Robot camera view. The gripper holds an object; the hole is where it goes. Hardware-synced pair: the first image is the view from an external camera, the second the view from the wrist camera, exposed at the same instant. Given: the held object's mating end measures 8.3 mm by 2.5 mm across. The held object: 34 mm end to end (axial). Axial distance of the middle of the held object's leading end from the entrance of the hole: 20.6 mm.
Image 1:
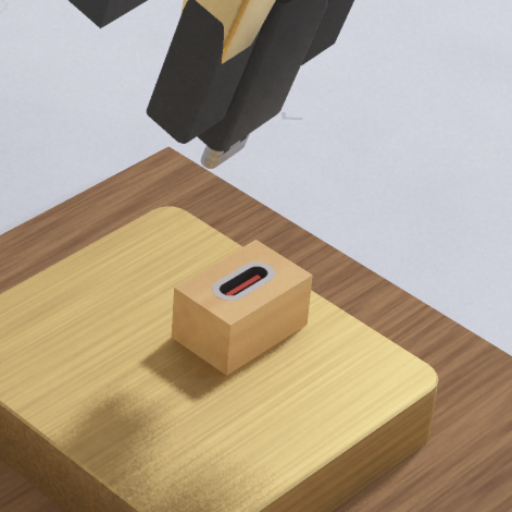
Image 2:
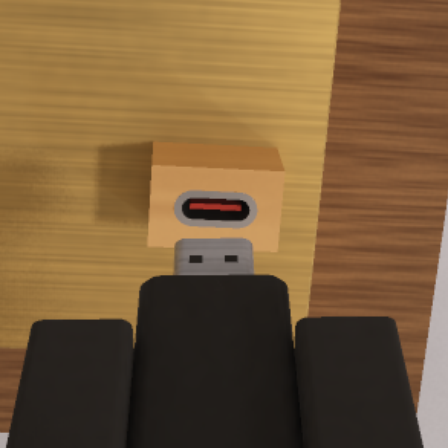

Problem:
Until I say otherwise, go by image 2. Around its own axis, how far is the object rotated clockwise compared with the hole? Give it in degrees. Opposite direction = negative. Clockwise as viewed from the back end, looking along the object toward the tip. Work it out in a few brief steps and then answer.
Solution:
Across its tip, its midline runs from (174, 245) to (252, 244)
Matched to the hole, that would run from (174, 243) to (252, 247)
So it's rolled about 5° counterclockwise
Answer: -5
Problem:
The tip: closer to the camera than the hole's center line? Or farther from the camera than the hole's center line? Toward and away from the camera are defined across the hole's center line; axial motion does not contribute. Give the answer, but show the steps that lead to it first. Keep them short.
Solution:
Image 2: tip at (213, 245), hole at (215, 209)
Image 1: tip at (222, 153), hole at (243, 281)
Let g be the gap along the axis, d the offset away from image 2's camera, and s the offset to the right in image 2
s ≈ -0.7 mm
In image 2 it looks 3.7 mm out along the axis: 0.39 g + 0.92 d + 0.01 s = 3.7
In image 1 it looks 17.3 mm out along the axis: 0.78 g - 0.32 d + 0.53 s = 17.3
Solving: g = 20.7 mm, d = -4.7 mm
Answer: Closer
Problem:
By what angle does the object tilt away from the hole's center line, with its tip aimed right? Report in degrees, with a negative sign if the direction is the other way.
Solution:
4
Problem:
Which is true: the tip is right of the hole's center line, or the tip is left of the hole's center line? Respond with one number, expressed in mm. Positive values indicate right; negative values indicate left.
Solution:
-0.7
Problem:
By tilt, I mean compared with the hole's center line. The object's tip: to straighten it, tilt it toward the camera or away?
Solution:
Away, by 18°.
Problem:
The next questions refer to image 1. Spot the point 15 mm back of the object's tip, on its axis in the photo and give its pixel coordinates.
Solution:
(252, 81)
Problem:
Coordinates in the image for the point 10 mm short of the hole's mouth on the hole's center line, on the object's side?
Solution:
(248, 225)
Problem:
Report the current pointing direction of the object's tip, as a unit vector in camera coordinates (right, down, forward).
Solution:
[-0.23, 0.61, 0.76]
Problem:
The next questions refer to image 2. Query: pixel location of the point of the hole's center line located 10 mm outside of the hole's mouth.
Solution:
(219, 242)
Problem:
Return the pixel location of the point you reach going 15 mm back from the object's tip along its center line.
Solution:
(214, 358)
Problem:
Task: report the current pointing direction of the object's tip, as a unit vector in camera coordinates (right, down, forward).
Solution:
[-0.01, -0.55, 0.84]
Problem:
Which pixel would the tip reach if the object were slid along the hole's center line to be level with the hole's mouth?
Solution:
(206, 175)
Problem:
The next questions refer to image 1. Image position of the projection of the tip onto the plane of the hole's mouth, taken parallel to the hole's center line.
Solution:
(213, 270)
